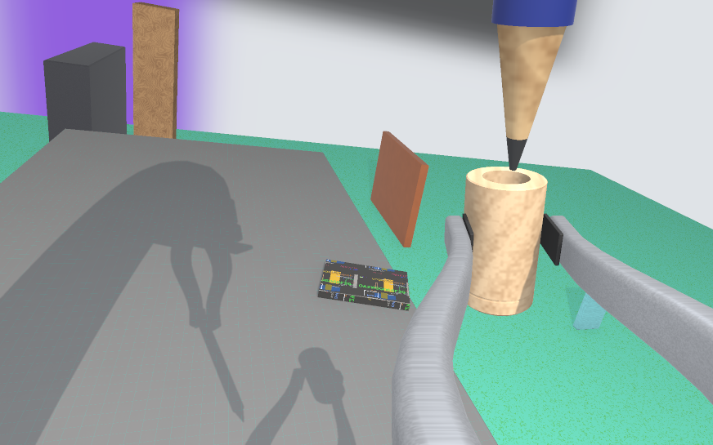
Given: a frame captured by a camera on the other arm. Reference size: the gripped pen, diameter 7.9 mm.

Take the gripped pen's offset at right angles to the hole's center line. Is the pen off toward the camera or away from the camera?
toward the camera

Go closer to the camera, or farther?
Farther.

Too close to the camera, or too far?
Too close.

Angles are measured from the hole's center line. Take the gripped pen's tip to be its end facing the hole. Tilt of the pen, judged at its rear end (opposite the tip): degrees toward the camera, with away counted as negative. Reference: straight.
6°

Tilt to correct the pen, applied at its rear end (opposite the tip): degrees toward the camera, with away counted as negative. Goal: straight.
-6°
